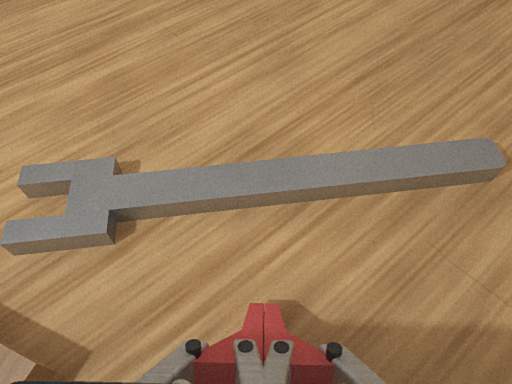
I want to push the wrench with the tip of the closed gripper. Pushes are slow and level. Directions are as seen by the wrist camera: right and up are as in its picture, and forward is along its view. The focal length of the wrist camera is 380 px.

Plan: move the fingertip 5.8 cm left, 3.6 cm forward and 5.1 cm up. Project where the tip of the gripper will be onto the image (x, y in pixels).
[132, 174]

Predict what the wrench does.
It slides, and turns clockwise by about 10° (seen from above).

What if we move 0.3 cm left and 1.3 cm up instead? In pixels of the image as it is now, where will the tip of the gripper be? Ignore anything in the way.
[254, 277]

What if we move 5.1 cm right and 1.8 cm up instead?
[408, 264]

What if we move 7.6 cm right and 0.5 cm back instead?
[486, 319]

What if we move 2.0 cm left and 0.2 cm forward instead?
[208, 312]

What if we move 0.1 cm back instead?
[263, 315]
